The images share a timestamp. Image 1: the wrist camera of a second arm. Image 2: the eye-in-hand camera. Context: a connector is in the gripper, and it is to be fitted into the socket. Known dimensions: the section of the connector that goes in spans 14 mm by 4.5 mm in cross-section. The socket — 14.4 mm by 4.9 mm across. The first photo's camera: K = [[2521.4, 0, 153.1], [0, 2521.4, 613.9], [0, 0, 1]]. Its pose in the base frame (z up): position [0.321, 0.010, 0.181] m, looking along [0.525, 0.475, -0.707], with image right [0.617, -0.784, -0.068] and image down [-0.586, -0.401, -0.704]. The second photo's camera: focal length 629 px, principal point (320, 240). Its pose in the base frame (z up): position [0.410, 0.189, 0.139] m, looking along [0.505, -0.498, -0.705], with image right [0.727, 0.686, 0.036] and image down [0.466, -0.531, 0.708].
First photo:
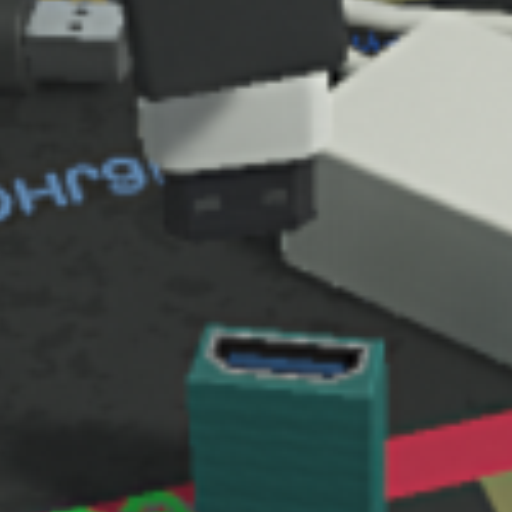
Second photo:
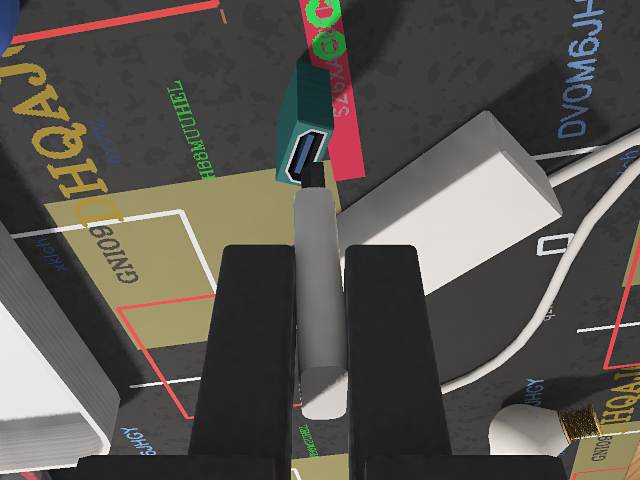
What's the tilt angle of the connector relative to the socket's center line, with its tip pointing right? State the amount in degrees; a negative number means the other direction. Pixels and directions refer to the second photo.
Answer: -1

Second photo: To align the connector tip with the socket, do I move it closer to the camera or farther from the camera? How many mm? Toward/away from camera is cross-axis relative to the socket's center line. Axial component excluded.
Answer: Farther, 3.5 mm

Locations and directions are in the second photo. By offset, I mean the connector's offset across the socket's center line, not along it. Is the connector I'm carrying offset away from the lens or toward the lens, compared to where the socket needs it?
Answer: It's offset toward the lens.

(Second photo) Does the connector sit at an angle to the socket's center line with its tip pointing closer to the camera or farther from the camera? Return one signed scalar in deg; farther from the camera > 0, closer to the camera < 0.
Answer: 0

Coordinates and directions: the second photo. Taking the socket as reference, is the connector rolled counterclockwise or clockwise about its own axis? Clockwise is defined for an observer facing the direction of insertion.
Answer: Counterclockwise

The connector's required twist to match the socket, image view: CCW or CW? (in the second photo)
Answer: CW
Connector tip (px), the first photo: (240, 224)
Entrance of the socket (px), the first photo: (285, 357)
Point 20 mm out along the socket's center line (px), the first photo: (278, 186)
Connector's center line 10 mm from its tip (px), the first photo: (235, 133)
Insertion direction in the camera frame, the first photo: [0.07, 0.70, 0.71]
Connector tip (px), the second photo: (312, 188)
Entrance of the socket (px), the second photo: (304, 156)
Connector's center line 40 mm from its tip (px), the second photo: (321, 349)
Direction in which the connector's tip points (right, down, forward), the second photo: [-0.05, -0.71, 0.71]
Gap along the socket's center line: 15.2 mm
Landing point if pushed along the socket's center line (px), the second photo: (310, 143)
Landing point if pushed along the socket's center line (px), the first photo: (247, 352)

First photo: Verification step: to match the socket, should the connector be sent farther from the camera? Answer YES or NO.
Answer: NO

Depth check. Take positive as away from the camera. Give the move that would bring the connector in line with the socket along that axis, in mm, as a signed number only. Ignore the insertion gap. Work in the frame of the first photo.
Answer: -1.1

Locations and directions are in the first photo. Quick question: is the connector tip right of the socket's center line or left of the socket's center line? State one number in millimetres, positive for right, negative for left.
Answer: -3.7
